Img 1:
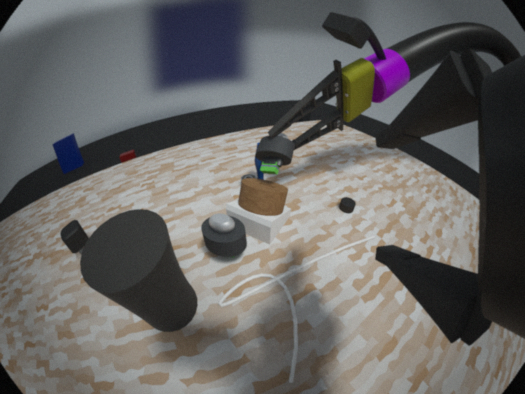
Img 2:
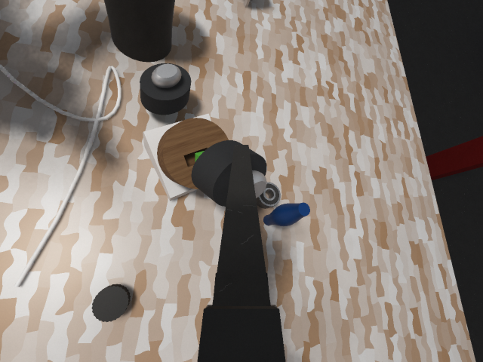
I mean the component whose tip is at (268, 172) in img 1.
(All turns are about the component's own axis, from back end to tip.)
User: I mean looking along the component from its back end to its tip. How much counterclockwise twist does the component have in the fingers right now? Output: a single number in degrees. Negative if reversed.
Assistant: -8.1

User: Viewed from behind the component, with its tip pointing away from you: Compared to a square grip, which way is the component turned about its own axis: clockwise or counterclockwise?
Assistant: clockwise

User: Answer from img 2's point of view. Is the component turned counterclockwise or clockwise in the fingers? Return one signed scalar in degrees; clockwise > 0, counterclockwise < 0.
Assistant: 8.1
